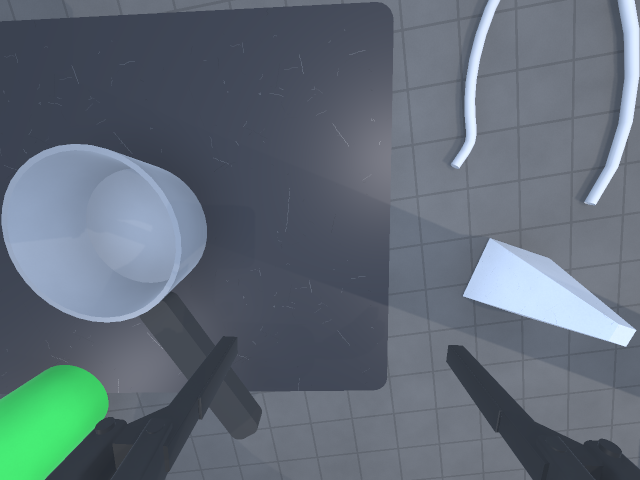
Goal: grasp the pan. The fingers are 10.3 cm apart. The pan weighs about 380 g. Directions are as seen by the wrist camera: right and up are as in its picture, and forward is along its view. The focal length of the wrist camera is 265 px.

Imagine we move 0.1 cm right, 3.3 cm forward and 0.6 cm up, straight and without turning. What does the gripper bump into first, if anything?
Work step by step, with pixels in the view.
Path of the gripper's tip: [341, 349] to [338, 317]
Height above the table: 9.2 cm to 5.8 cm
Nothing is in the way.
Answer: Nothing

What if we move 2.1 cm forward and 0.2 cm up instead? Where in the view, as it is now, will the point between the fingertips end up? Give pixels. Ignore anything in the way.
[338, 330]

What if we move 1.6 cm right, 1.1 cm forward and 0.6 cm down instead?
[370, 352]

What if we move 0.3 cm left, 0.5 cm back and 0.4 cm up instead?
[337, 343]

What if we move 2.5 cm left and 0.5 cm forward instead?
[292, 345]

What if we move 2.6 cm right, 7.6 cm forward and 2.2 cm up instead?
[366, 281]

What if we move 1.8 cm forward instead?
[338, 335]

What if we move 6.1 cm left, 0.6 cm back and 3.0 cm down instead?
[213, 417]

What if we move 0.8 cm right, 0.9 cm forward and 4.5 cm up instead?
[355, 256]
